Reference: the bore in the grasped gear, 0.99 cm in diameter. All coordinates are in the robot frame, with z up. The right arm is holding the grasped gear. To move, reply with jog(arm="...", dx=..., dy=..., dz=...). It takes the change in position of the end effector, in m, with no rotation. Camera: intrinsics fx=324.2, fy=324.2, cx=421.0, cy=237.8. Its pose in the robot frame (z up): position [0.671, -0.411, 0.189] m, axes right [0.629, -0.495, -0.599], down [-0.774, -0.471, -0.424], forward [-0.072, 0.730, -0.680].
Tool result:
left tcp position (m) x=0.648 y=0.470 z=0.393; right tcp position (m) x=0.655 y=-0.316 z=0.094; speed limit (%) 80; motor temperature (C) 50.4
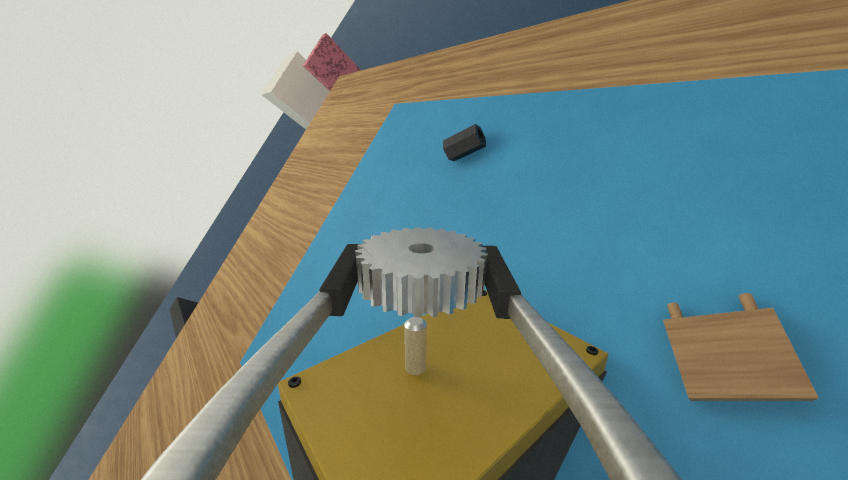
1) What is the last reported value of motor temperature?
50.4 C

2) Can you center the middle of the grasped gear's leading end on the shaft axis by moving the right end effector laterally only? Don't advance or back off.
jog(arm="right", dx=-0.001, dy=0.001, dz=0.002)

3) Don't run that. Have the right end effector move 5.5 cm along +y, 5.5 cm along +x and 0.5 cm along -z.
jog(arm="right", dx=0.055, dy=0.055, dz=-0.005)
